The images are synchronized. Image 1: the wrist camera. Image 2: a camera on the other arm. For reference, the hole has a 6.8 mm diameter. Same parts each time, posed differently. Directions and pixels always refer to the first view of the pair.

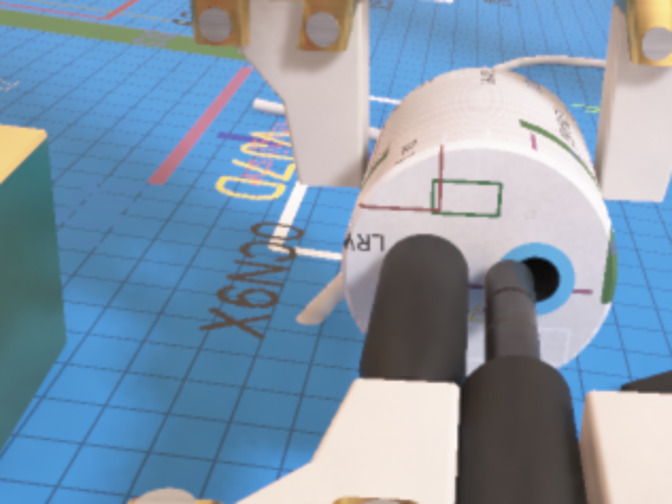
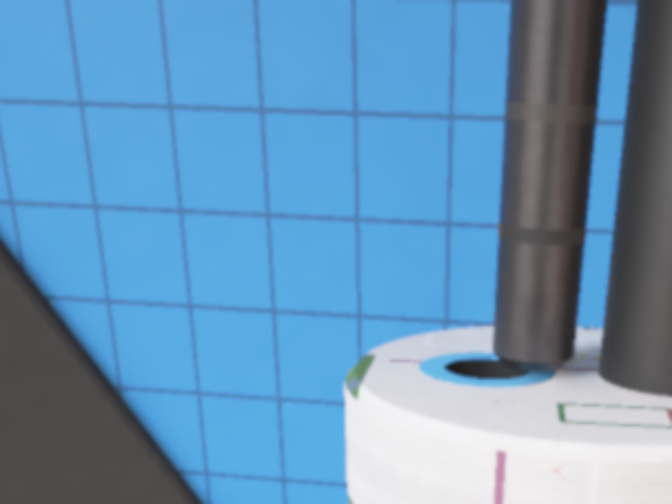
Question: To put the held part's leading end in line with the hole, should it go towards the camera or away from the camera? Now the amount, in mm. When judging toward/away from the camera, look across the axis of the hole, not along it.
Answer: Away, 0.8 mm
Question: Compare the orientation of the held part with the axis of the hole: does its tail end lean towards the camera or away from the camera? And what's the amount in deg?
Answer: 0 degrees
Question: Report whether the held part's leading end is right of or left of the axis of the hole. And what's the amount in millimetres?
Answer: Left, 3.4 mm
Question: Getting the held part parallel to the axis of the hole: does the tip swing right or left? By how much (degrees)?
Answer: 0 degrees
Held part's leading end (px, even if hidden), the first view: (508, 278)
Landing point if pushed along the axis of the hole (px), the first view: (508, 276)
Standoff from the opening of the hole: 0.6 mm

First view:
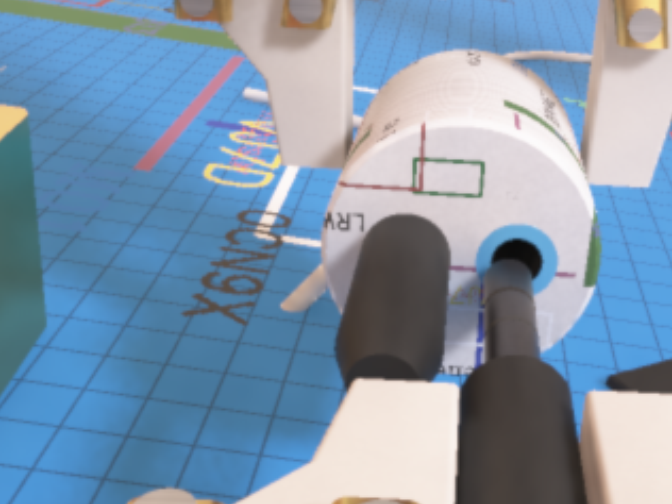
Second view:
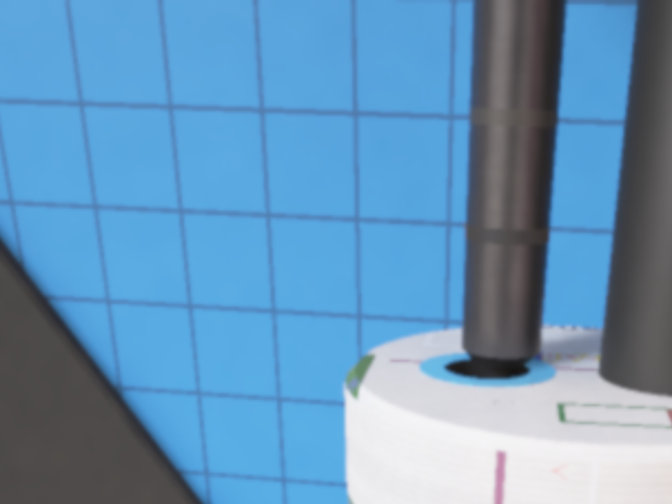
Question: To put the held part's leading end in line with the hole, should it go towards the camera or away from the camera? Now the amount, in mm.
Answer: Towards, 2.1 mm
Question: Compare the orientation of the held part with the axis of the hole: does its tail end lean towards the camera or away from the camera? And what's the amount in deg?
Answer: 0 degrees
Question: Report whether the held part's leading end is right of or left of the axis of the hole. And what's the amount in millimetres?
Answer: Left, 1.3 mm
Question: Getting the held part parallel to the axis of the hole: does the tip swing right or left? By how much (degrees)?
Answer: 0 degrees
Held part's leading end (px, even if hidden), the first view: (507, 278)
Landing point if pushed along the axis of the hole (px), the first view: (507, 277)
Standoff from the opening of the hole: 0.1 mm
